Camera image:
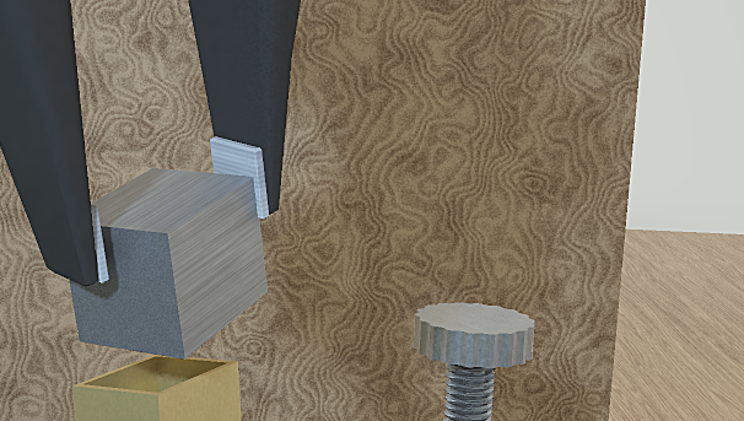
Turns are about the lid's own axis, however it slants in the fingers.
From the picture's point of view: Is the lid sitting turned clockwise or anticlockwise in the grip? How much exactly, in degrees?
20° anticlockwise

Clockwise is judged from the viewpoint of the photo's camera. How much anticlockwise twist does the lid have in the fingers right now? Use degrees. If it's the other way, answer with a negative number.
20

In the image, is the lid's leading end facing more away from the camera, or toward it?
Away
